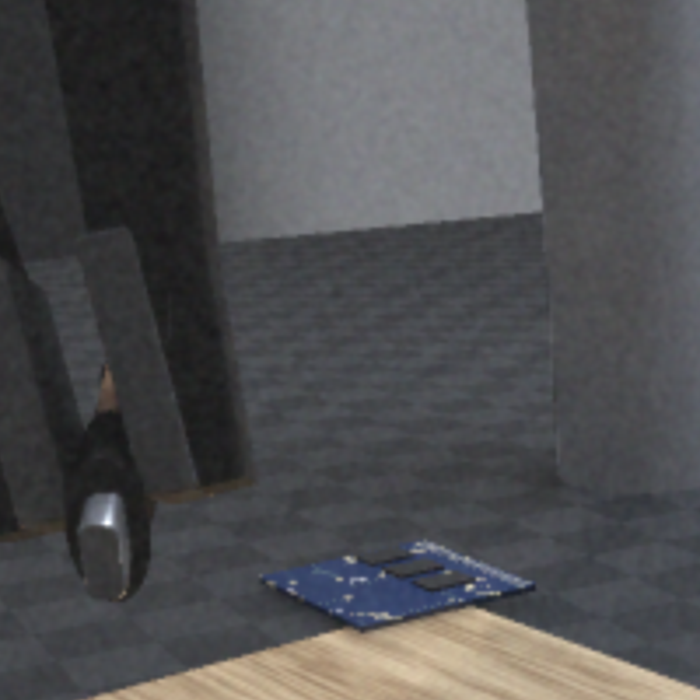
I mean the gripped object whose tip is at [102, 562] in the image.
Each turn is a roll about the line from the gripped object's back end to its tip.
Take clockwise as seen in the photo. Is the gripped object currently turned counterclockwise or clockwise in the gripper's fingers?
Clockwise

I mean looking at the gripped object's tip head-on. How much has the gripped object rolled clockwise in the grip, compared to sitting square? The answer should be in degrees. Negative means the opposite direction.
+9.2
